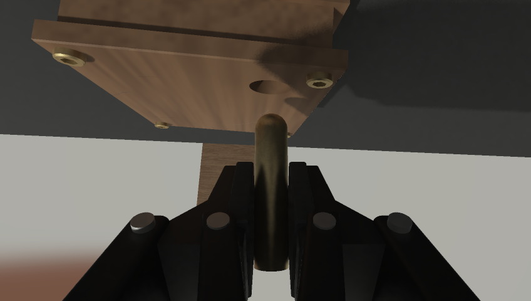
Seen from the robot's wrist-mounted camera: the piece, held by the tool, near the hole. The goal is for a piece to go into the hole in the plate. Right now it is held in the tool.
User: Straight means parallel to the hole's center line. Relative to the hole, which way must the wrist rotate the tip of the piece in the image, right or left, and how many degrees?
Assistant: Right, 4 degrees

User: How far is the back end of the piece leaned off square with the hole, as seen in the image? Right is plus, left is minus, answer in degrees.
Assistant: 4°

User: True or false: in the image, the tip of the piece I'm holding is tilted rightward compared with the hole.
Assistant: False

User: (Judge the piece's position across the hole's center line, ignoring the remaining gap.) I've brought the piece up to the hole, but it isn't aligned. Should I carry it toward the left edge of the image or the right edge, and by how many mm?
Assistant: The left edge, 0.9 mm

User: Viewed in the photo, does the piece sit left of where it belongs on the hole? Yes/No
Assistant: No

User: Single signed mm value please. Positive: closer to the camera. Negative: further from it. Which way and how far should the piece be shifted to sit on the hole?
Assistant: 3.3

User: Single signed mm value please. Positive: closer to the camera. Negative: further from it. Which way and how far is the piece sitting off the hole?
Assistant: -3.3
